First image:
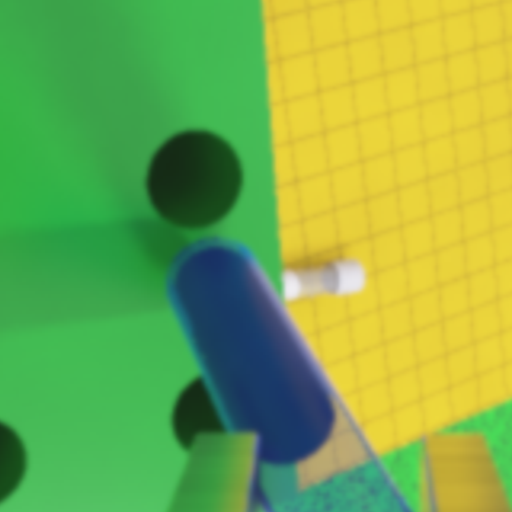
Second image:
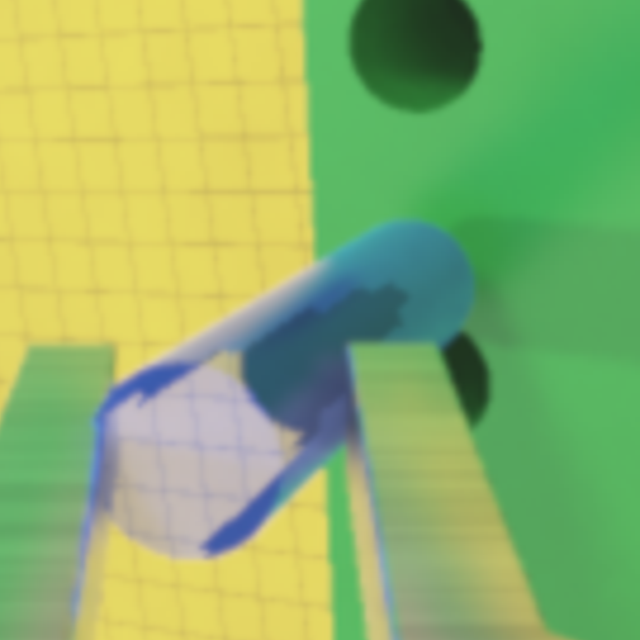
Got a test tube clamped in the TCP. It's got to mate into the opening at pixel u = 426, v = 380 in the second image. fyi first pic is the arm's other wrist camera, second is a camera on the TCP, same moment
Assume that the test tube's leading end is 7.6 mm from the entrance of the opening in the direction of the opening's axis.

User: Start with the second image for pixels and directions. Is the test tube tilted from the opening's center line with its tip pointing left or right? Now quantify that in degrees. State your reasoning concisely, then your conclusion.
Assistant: Tip at (409, 284)
50 mm back along its center line: (285, 381)
If it were straight, that would be at (215, 452)
The difference has a component of 67.6 px right
At about 11.76 px/mm, that's 67.6 / 11.76 = 5.7 mm
Its back end leans asin(5.7 / 50) = 7° that way, so its tip points left
=> Left, 7 deg
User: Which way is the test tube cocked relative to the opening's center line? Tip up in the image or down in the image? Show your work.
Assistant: Tip at (409, 284)
50 mm back along its center line: (285, 381)
If it were straight, that would be at (215, 452)
The difference has a component of 77.0 px up in the image
At about 11.8 px/mm, that's 77.0 / 11.8 = 6.5 mm
Its back end leans asin(6.5 / 50) = 7° that way, so its tip points down in the image
=> Down
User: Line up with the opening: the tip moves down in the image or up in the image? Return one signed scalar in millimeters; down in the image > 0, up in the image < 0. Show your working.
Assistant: Tip at (409, 284), opening at (426, 380)
Gap along the axis ≈ 7.6 mm
Pushed straight in, it lands at (432, 265)
Its miss has a component of 115.4 px up in the image
Scale that way ≈ 9.04 px/mm
Offset = 115.4 / 9.04 = 12.8 mm
=> 12.8
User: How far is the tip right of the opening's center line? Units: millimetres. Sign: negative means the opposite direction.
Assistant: 0.3
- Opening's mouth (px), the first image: (195, 179)
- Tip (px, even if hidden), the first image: (212, 280)
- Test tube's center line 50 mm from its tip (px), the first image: (302, 450)
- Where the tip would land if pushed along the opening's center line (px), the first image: (195, 267)
